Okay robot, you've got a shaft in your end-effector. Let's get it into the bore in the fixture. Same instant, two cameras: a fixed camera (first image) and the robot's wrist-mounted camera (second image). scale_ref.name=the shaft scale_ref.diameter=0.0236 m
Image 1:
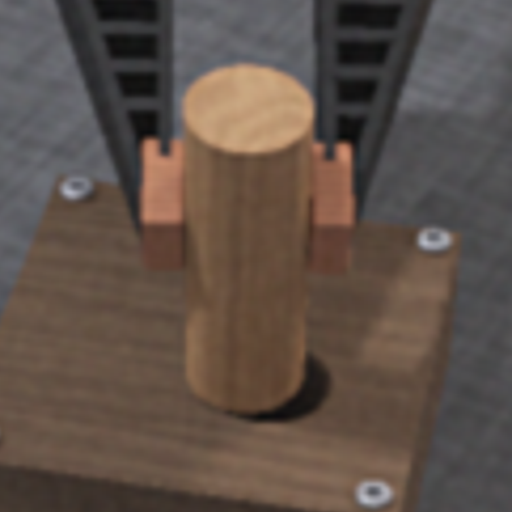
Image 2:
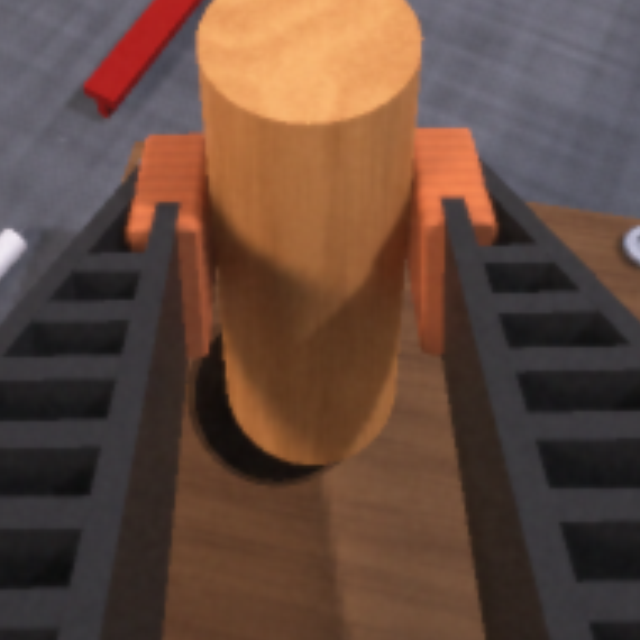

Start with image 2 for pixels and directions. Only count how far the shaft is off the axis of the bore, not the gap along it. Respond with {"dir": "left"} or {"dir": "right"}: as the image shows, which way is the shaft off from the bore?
{"dir": "right"}
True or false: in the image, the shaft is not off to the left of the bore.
True
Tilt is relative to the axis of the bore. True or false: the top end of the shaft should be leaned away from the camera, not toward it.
False
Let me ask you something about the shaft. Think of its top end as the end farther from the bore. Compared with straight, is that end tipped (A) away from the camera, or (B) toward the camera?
A
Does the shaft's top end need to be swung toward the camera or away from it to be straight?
The top end needs to be swung toward the camera.
